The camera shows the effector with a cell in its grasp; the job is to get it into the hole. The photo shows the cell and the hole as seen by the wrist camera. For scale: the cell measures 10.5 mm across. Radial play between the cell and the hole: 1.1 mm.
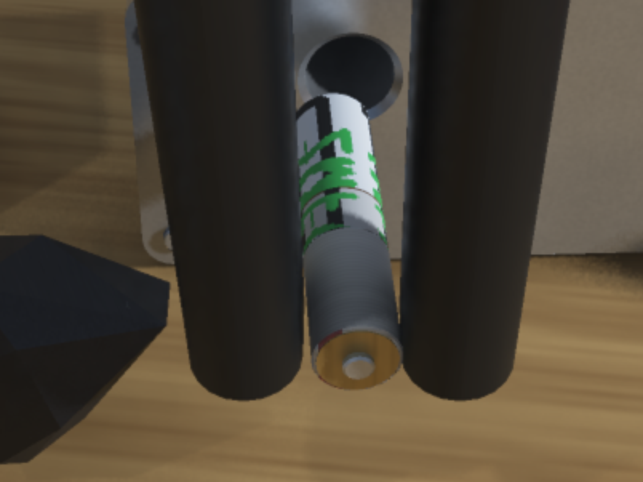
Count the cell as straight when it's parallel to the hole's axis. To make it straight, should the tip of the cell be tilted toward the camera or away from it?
The tip should be tilted 4° away from the camera.
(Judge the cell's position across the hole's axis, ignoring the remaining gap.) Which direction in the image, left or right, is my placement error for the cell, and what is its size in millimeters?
Left, 3.5 mm
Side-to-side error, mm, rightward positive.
-3.5 mm
